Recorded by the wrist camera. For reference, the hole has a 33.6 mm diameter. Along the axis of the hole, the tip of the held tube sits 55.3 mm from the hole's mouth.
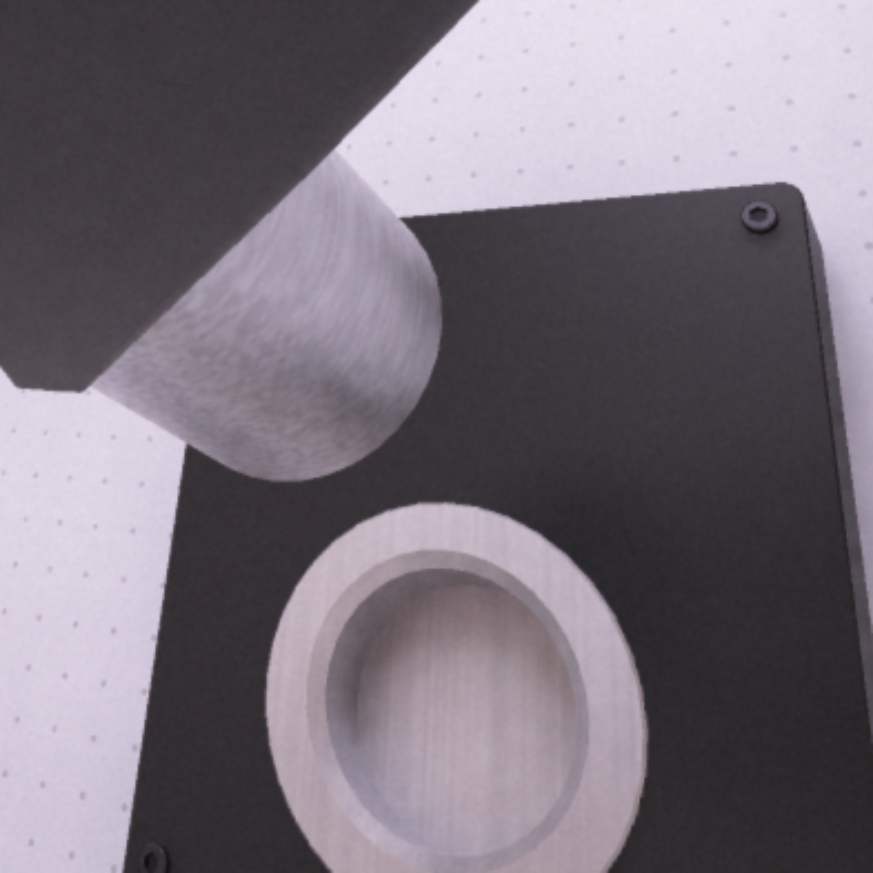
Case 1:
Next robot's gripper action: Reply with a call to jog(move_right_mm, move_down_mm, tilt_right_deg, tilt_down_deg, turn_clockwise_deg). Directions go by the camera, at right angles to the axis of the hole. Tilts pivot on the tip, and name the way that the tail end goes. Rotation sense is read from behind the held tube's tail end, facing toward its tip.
jog(-9.8, 27.8, 0, 0, 0)
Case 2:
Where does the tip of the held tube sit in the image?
(295, 328)
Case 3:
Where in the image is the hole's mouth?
(438, 701)
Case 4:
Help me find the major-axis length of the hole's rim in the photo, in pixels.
293 px
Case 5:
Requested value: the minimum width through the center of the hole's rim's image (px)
248 px
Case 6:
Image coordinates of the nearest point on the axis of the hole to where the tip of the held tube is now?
(234, 612)
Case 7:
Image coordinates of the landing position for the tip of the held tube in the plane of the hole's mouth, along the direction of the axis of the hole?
(470, 473)
